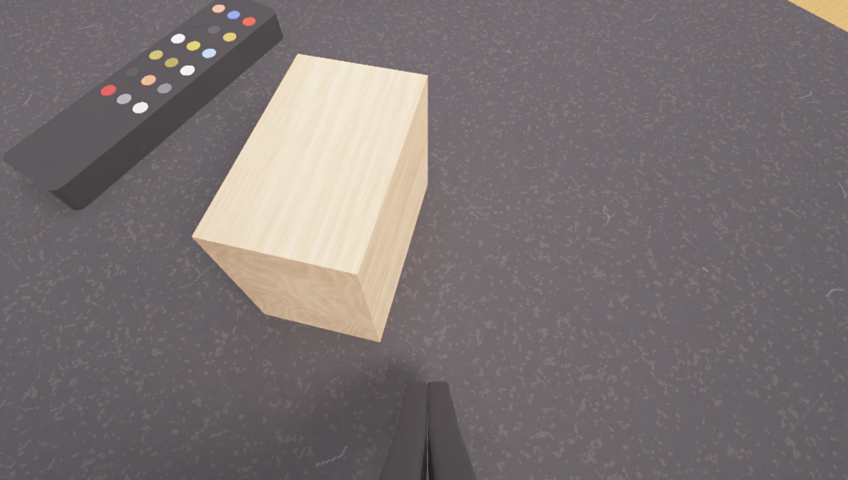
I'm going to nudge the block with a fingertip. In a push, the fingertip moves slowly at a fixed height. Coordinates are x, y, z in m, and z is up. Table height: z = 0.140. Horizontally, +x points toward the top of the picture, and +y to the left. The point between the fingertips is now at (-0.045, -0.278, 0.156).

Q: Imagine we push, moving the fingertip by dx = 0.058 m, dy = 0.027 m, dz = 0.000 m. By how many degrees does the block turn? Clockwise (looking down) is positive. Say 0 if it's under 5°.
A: 20

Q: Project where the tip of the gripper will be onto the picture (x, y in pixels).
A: (359, 255)

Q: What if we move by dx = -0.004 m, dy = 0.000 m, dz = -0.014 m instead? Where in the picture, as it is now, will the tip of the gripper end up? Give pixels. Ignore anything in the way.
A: (427, 420)

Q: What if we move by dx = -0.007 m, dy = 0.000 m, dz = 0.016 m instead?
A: (427, 419)

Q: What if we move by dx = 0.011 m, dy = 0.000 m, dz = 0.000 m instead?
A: (427, 371)
